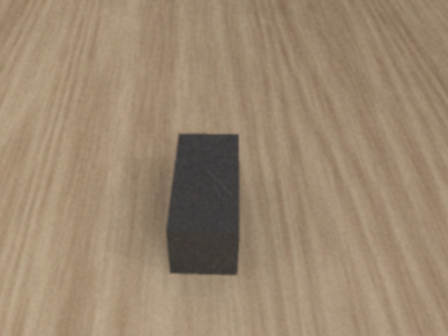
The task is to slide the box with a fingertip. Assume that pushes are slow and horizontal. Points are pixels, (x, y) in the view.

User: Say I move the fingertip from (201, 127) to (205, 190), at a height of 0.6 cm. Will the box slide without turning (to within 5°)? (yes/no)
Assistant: yes
